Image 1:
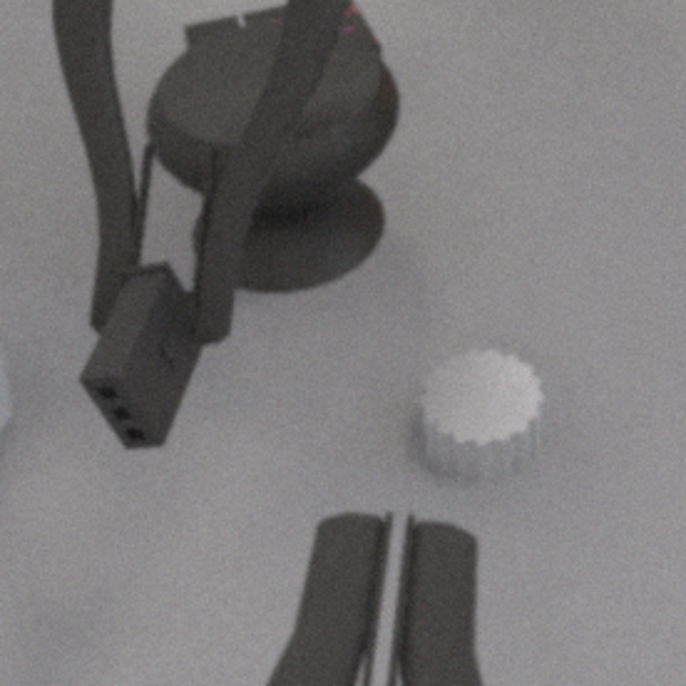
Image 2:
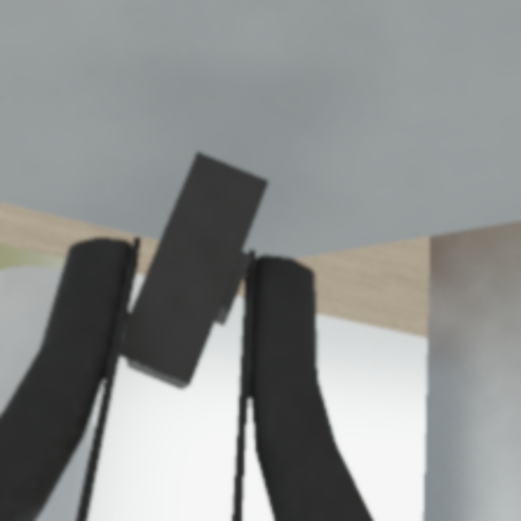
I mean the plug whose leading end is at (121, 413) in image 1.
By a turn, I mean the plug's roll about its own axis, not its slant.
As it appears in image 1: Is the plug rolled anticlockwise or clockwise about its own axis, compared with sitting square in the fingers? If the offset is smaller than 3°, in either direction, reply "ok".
anticlockwise
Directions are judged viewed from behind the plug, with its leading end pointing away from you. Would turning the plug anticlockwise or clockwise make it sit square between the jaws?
anticlockwise
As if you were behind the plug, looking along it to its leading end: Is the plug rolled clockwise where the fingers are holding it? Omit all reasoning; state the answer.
yes
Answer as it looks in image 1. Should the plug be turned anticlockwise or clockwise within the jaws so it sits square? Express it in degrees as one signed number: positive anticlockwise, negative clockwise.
-15
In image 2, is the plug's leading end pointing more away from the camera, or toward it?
away
